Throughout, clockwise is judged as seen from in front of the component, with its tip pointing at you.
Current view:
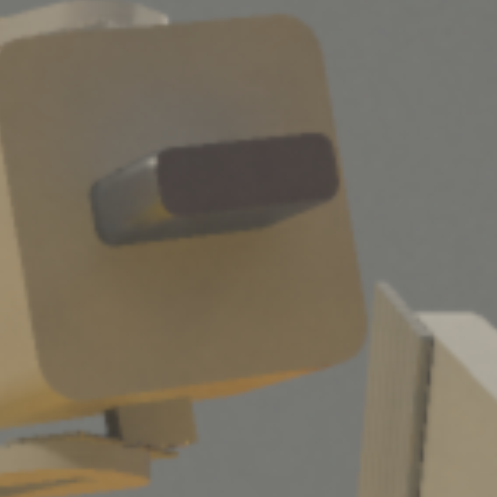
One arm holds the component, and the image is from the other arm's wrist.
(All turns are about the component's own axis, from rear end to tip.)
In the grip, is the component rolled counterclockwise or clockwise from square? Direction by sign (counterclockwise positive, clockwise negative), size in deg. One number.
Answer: 13
